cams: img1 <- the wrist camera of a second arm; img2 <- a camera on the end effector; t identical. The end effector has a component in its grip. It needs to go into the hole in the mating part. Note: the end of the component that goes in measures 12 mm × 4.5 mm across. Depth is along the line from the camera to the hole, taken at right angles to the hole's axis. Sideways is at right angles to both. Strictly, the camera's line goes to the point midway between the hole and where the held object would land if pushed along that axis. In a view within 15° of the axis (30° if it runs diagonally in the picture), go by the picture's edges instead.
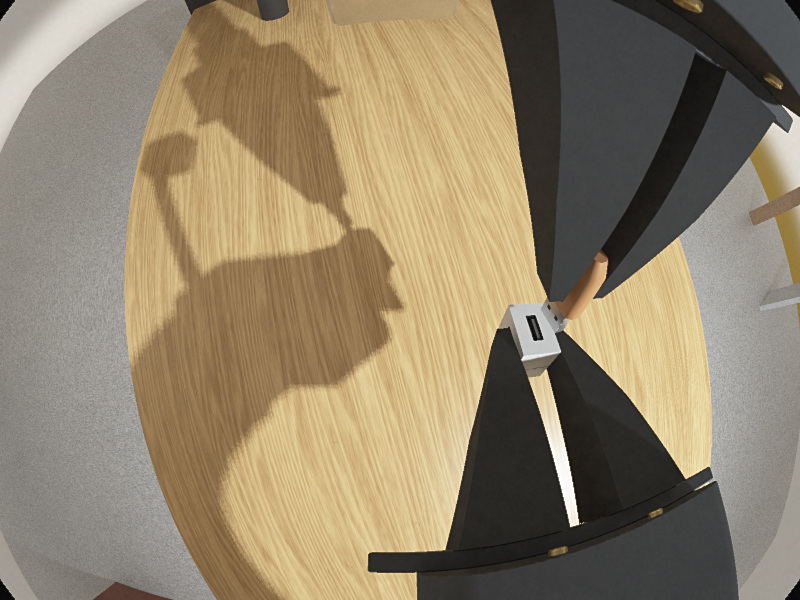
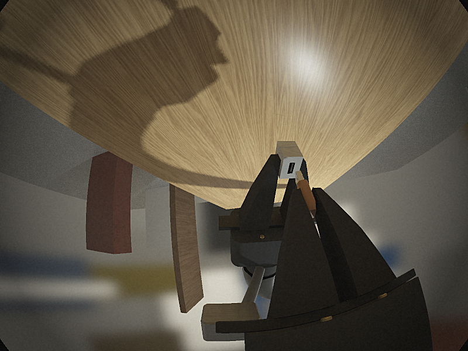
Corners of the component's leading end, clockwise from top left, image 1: (539,309), (548,306), (563,330), (554,333)
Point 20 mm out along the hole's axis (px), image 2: (298,185)
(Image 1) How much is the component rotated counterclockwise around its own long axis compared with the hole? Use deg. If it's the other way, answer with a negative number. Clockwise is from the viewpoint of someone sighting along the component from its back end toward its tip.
12
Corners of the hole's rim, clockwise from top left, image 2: (289,162), (295,162), (292,173), (287,173)
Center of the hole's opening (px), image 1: (534,327)
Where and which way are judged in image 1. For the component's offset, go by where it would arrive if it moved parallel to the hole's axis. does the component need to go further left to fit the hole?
yes
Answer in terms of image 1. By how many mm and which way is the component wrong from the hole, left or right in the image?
4.2 mm right
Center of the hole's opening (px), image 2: (291,168)
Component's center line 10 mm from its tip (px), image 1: (561,304)
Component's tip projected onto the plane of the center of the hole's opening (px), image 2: (295,169)
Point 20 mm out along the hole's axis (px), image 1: (552,296)
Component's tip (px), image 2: (297,175)
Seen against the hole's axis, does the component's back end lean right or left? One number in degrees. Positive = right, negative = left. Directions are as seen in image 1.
0
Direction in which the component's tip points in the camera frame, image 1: [0.03, 0.61, 0.79]
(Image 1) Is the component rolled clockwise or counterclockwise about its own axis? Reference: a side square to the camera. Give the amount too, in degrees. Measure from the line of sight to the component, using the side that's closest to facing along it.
Clockwise, 31 degrees
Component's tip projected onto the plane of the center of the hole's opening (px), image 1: (544,330)
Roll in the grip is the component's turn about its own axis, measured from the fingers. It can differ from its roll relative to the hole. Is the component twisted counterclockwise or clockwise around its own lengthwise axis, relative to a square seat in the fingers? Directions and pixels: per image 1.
Counterclockwise
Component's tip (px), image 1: (551,319)
